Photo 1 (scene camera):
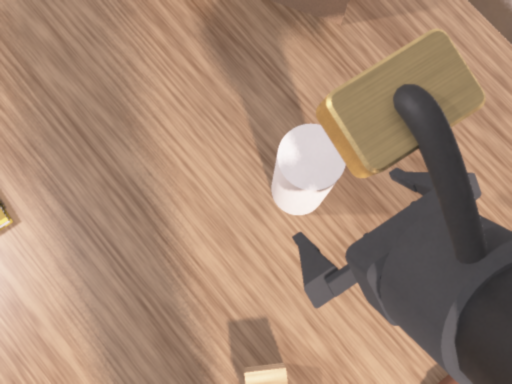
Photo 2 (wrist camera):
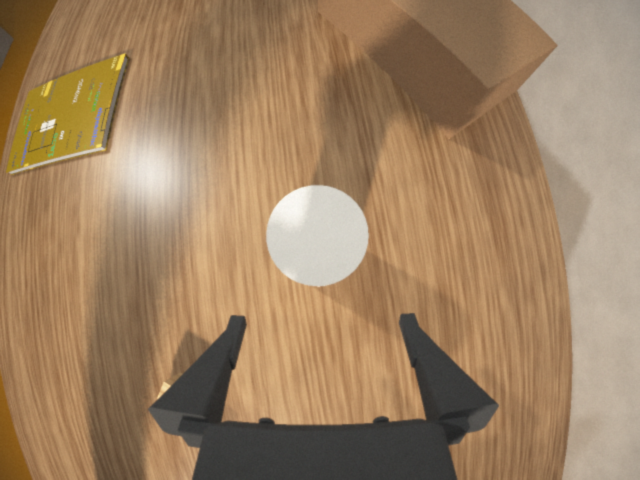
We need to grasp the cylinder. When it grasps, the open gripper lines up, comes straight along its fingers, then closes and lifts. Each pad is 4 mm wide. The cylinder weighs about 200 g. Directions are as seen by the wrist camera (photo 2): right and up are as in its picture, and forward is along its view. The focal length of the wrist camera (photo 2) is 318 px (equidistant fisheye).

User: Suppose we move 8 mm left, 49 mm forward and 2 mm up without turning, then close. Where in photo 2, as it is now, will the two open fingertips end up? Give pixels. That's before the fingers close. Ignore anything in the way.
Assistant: [251, 299] and [369, 298]

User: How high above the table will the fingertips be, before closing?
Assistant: 63 mm

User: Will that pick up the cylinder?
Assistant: No

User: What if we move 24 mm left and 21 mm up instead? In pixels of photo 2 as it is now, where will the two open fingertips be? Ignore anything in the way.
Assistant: [200, 277] and [352, 277]

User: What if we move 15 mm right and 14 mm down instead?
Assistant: [276, 348] and [425, 343]

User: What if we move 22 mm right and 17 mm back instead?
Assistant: [286, 331] and [453, 324]

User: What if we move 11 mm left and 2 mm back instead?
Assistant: [224, 320] and [378, 320]

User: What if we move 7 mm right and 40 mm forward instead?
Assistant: [271, 304] and [394, 302]

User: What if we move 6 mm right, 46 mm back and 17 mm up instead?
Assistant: [230, 305] and [446, 301]

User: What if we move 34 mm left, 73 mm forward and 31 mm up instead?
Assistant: [222, 251] and [327, 251]

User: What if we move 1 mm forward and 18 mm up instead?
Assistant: [245, 284] and [399, 282]
